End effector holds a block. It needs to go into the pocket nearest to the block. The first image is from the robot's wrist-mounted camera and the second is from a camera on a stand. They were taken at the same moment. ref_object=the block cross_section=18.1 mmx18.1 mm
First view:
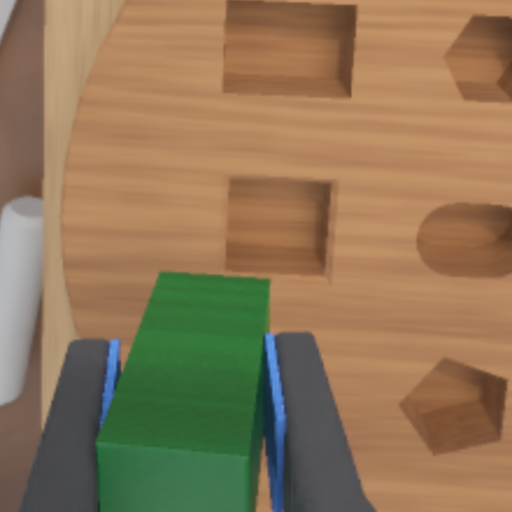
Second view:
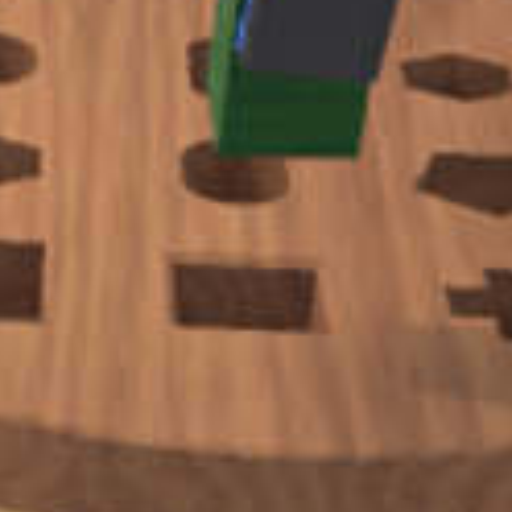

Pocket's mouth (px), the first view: (277, 230)
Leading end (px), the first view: (215, 324)
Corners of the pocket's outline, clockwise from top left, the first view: (229, 180), (332, 185), (325, 280), (224, 274)
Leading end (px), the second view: (280, 123)
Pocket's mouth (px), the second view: (249, 291)
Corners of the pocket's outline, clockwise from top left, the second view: (172, 255), (318, 261), (330, 329), (178, 322)
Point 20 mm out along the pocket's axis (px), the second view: (265, 161)
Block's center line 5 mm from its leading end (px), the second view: (285, 90)
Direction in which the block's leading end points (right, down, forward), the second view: [0.02, 0.76, 0.65]
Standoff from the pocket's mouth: 31 mm
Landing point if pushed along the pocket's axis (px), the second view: (254, 330)
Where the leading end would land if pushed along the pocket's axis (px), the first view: (220, 227)

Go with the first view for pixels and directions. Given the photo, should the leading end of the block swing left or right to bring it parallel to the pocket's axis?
Left

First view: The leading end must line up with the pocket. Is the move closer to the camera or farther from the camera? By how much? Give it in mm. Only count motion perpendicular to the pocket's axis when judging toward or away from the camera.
Farther, 1 mm

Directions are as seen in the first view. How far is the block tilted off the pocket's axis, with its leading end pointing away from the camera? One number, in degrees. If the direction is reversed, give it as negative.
0

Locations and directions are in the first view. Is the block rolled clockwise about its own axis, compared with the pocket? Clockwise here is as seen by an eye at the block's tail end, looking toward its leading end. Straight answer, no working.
No

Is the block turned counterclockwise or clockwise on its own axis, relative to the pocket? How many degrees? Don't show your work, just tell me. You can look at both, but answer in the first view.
Counterclockwise, 3°

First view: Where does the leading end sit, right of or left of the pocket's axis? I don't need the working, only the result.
Left

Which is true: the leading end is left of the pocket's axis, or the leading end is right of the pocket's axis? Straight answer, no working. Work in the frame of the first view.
Left
